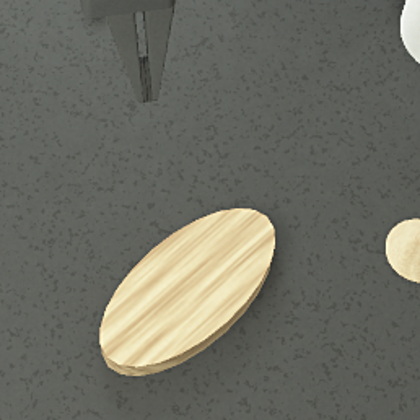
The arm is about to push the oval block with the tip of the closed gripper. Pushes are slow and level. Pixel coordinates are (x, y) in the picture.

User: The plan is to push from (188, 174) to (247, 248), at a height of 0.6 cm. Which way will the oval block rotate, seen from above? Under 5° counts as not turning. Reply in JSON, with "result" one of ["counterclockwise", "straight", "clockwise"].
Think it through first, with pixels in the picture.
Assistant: In the picture, it goes mostly down.
The center of mass is at (189, 290).
The push's line passes right of the center of mass.
Pushing down, right of the center of mass, turns it clockwise.
Answer: {"result": "clockwise"}
